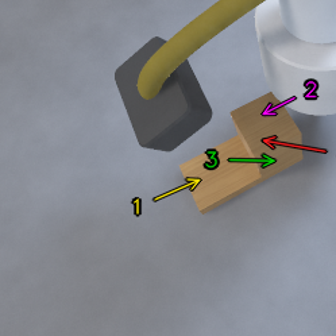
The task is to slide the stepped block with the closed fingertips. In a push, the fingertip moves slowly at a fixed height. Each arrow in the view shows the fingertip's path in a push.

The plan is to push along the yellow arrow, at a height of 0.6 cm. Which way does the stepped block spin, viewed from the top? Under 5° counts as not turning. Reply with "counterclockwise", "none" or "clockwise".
none
